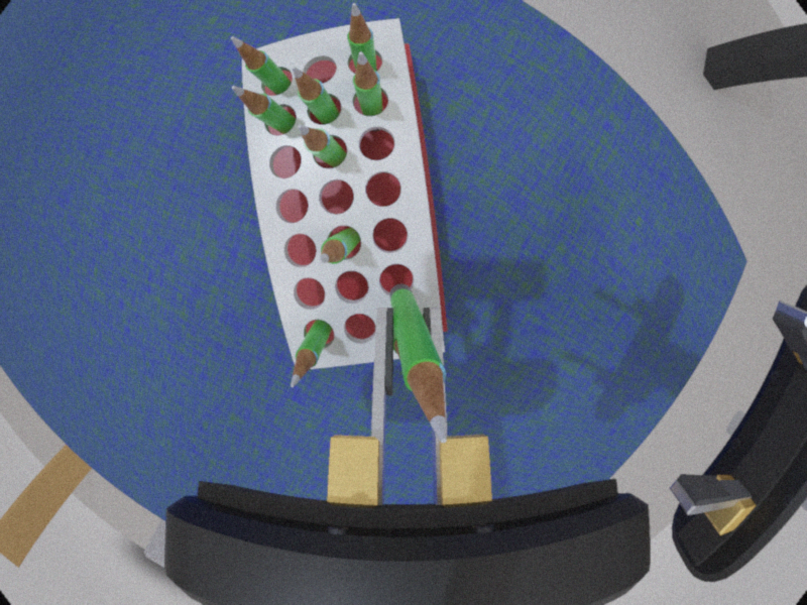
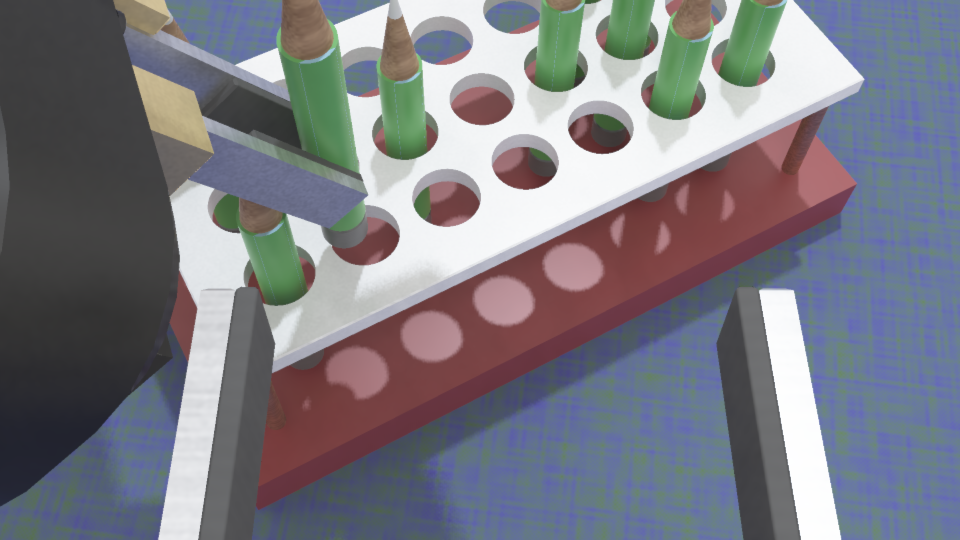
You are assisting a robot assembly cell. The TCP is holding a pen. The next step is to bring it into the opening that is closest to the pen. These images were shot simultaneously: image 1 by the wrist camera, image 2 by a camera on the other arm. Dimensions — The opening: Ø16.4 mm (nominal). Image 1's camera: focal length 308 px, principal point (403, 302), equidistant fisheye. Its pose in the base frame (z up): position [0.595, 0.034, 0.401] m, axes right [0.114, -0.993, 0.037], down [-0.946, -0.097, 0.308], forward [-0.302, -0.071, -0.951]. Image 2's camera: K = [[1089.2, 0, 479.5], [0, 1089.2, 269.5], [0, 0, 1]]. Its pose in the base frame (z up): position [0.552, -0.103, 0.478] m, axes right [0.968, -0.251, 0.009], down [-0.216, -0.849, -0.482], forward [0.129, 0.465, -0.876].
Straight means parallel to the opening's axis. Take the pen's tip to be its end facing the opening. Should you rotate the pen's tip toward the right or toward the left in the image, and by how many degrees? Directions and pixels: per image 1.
Toward the right, 3°
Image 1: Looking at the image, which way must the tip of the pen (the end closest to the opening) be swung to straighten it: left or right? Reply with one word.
right
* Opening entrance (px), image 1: (396, 280)
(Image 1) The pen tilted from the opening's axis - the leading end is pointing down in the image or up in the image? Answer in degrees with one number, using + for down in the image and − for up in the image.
-1
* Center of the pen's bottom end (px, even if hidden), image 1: (400, 294)
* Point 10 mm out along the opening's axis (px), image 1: (397, 286)
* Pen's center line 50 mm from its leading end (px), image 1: (415, 343)
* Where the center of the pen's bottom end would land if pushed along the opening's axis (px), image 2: (348, 246)
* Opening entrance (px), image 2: (364, 234)
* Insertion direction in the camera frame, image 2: [-0.01, 0.48, 0.88]
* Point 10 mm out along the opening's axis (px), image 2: (361, 212)
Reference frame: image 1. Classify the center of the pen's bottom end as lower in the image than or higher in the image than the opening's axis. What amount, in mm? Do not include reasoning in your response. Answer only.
Lower, 4.5 mm
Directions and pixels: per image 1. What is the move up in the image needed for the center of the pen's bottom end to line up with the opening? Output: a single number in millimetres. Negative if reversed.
4.5
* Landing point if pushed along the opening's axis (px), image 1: (400, 289)
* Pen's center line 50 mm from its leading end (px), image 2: (320, 102)
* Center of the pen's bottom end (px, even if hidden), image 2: (345, 229)
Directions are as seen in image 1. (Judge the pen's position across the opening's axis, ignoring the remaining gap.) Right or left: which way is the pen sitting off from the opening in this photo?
right
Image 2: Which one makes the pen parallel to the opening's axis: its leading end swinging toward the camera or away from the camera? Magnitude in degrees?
Toward, 3 degrees
